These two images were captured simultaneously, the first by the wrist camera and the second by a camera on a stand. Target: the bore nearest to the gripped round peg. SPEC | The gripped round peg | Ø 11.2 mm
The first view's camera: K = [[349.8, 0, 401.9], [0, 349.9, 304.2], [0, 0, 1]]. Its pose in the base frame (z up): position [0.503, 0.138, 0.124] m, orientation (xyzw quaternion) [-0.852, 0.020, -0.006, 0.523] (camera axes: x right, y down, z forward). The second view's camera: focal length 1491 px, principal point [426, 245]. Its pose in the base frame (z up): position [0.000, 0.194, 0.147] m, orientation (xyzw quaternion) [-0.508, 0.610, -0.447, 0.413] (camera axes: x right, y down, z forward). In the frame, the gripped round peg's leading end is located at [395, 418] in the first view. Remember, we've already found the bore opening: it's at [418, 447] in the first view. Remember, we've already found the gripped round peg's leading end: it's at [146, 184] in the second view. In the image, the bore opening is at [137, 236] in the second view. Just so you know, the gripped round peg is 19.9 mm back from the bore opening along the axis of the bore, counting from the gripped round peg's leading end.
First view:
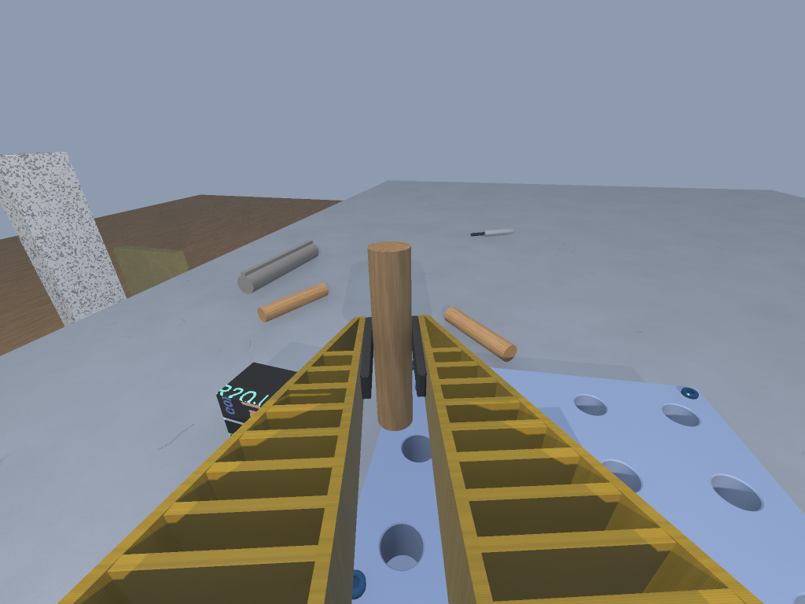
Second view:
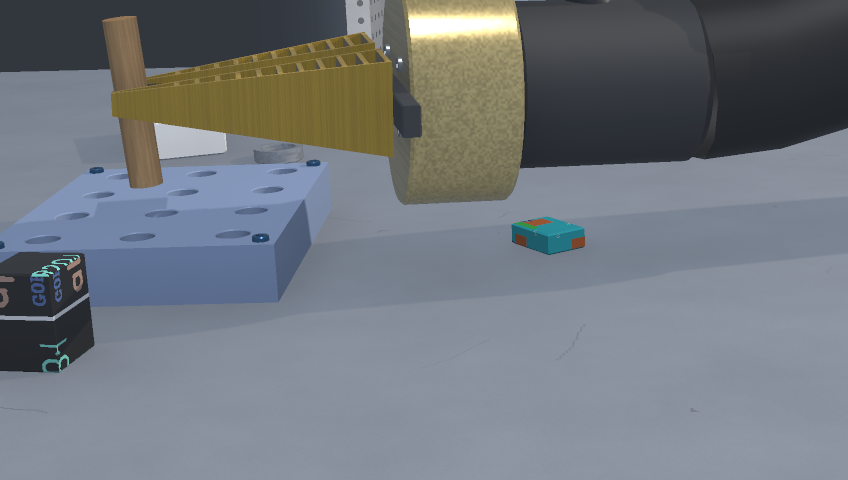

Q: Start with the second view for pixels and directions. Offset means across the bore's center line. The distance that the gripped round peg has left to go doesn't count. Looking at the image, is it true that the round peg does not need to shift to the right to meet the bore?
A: Yes

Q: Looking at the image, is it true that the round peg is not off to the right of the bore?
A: No

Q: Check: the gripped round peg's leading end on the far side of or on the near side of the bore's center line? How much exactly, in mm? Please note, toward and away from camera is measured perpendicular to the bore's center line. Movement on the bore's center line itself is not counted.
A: Near side, 8 mm

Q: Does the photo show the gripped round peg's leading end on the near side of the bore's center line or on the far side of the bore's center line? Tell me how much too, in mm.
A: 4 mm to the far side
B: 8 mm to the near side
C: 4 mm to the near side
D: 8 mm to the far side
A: B
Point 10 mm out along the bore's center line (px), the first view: [418, 427]
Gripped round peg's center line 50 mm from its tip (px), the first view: [390, 269]
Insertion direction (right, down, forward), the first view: [0.01, 0.89, 0.45]
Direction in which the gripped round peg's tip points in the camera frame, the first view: [0.02, 0.92, 0.40]
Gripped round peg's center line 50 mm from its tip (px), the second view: [122, 37]
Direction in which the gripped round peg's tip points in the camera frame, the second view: [0.11, 0.96, 0.27]
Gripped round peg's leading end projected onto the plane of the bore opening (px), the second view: [152, 241]
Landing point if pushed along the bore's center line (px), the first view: [396, 461]
